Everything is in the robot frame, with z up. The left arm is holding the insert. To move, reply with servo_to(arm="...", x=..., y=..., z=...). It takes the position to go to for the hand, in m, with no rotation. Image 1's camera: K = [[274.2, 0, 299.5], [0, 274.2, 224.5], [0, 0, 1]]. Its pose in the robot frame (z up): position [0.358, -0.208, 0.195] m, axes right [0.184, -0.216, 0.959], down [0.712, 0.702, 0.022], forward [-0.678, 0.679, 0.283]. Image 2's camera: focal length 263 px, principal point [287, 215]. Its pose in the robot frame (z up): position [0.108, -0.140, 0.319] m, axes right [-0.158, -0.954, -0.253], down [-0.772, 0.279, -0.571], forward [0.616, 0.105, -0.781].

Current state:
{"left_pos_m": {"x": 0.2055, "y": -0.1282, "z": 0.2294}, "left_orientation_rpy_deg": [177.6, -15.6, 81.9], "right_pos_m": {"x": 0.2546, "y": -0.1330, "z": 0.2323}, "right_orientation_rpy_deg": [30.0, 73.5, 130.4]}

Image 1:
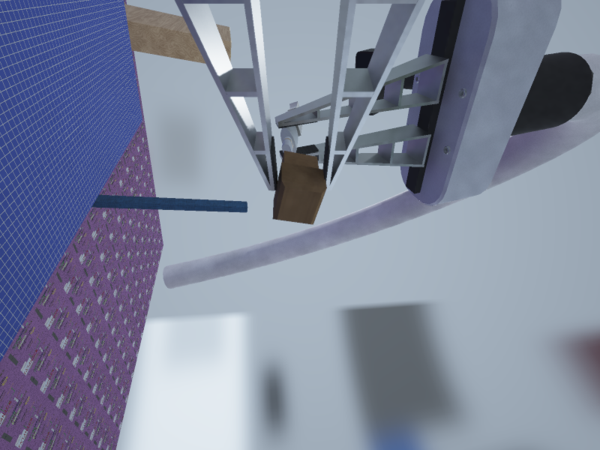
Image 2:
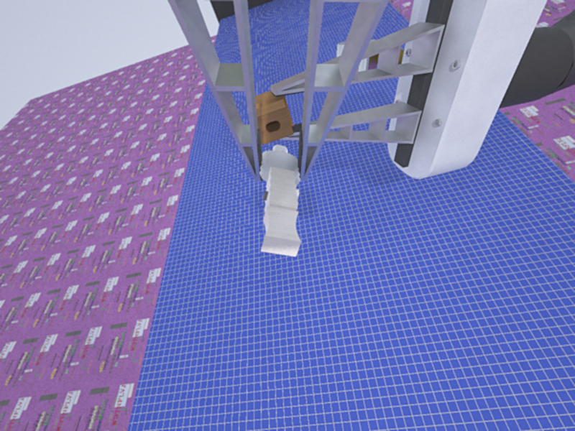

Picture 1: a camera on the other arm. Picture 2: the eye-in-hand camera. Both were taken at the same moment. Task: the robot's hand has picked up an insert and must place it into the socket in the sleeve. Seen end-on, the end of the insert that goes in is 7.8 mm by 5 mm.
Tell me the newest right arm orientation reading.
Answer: [30.0, 73.5, 130.4]
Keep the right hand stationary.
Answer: servo_to(arm="right", x=0.2546, y=-0.1330, z=0.2323)
